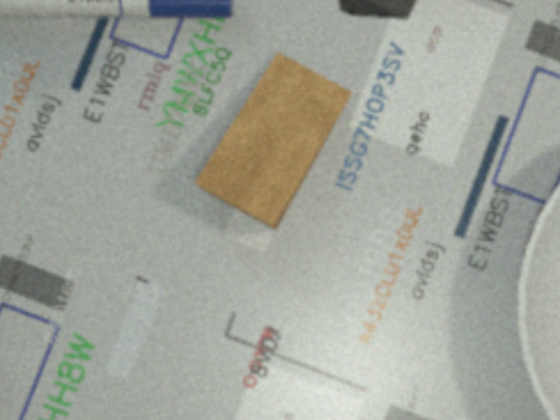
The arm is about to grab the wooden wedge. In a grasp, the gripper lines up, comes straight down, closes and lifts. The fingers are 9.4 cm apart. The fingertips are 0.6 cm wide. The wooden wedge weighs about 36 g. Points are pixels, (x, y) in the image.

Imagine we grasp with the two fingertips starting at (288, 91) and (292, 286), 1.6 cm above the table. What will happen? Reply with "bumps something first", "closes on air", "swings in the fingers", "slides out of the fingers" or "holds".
slides out of the fingers
